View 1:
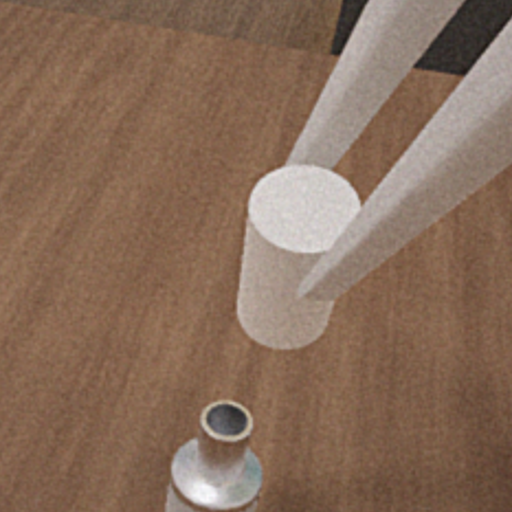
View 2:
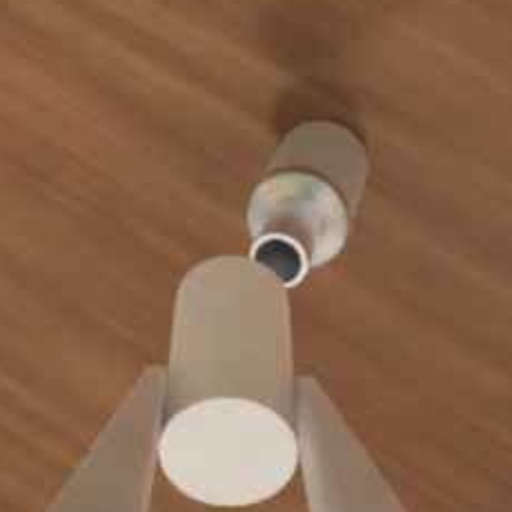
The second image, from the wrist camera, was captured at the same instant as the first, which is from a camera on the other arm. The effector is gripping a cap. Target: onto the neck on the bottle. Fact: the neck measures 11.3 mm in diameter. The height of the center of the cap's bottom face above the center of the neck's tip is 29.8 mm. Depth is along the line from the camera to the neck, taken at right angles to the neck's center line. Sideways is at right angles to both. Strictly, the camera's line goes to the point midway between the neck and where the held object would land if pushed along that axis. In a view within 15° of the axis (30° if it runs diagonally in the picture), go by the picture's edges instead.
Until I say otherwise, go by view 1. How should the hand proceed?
Tilt the cap's tail end 15.7° to the far side, pivoting on its leading end. Shift the cap 6.3 mm left and 4.3 mm to the near side. Then slide it straight on.
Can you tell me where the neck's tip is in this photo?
[227, 419]
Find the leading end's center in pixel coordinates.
[282, 310]
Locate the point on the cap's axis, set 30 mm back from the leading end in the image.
[304, 208]
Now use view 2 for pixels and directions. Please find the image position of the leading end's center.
[232, 301]
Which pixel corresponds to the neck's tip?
[278, 261]
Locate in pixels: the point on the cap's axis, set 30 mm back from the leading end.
[228, 452]
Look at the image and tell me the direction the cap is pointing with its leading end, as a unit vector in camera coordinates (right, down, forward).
[0.03, -0.35, 0.94]
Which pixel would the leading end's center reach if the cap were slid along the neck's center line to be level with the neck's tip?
[272, 223]
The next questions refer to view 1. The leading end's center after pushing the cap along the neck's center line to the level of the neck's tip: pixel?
[258, 411]
